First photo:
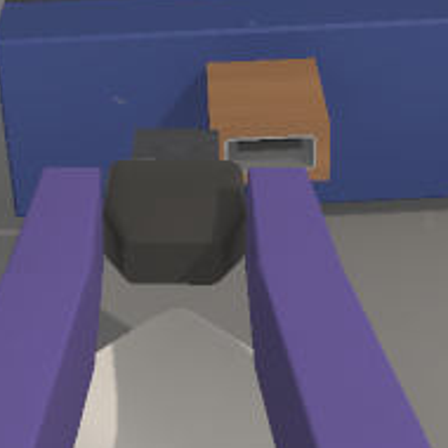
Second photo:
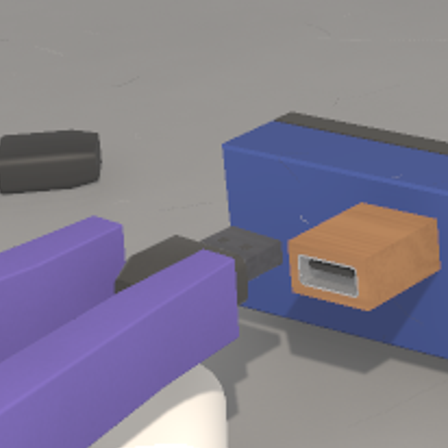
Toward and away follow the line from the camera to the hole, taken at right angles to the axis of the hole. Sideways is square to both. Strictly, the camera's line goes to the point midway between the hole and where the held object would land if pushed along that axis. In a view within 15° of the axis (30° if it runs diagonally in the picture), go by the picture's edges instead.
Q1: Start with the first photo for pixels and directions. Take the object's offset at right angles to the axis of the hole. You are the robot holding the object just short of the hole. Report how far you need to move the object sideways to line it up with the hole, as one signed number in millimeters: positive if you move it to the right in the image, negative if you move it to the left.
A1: +13.4 mm

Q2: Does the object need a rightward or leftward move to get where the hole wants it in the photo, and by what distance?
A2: Rightward, 13.4 mm

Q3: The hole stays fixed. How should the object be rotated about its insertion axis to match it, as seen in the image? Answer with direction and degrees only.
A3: counterclockwise 3 degrees

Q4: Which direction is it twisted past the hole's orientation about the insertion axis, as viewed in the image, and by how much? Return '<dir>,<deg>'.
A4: clockwise,3

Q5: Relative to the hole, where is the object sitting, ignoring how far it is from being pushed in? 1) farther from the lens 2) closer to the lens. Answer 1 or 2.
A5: 2
